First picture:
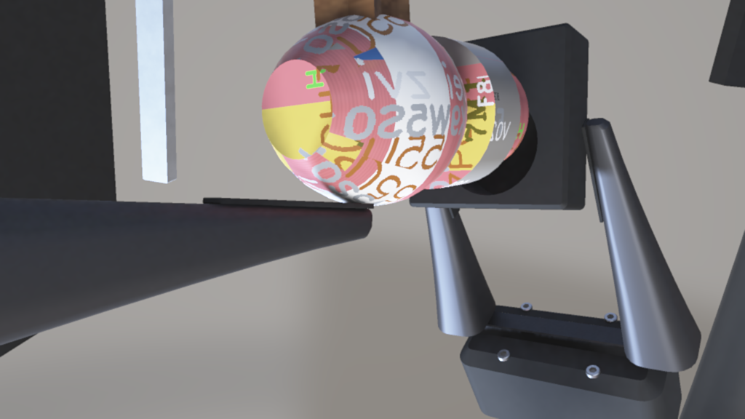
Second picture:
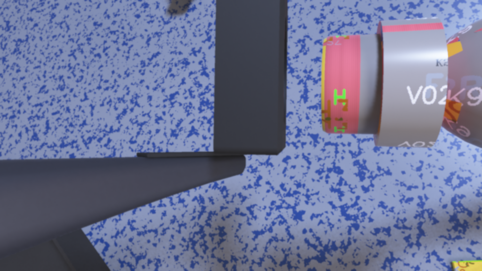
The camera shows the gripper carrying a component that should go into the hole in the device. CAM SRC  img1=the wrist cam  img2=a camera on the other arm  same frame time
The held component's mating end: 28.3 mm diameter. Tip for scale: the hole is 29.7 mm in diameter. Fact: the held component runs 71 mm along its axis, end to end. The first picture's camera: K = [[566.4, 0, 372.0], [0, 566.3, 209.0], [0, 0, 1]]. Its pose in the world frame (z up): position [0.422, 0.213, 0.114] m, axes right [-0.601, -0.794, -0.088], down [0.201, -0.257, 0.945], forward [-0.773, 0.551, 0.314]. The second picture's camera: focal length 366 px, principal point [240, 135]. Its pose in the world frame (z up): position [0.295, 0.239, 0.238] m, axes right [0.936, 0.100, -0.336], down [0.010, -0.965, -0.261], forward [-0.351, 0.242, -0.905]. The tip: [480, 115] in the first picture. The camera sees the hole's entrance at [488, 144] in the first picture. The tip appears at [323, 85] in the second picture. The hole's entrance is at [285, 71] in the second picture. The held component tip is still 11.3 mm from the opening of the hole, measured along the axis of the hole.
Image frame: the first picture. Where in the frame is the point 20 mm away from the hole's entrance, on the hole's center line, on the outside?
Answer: [454, 136]
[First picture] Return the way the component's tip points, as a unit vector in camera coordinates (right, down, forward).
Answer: [0.60, -0.12, 0.79]
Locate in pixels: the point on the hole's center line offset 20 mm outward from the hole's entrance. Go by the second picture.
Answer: [358, 71]
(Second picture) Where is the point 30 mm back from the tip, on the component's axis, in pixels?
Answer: [436, 83]
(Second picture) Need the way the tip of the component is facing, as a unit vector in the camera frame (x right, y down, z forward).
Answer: [-0.96, -0.02, 0.27]
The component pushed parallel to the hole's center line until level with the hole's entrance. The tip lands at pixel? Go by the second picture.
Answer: [285, 85]
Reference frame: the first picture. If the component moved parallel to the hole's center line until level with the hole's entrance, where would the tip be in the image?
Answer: [498, 121]
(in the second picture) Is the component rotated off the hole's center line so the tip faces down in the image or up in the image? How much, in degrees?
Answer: Down, 1°
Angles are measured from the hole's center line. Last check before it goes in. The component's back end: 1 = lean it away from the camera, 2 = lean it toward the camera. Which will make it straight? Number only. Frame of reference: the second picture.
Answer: 1
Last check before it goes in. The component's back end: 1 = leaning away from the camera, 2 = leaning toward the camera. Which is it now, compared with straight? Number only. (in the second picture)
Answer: 2
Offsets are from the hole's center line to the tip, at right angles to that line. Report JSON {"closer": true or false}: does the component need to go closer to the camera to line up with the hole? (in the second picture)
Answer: {"closer": true}
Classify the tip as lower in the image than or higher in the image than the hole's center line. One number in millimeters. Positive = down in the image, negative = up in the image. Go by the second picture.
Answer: 4.1
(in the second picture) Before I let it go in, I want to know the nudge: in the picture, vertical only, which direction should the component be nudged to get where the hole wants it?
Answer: Up
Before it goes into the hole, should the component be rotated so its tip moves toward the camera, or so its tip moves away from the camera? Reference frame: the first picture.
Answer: It should be rotated so its tip moves toward the camera.
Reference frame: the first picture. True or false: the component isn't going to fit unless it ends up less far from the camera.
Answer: False
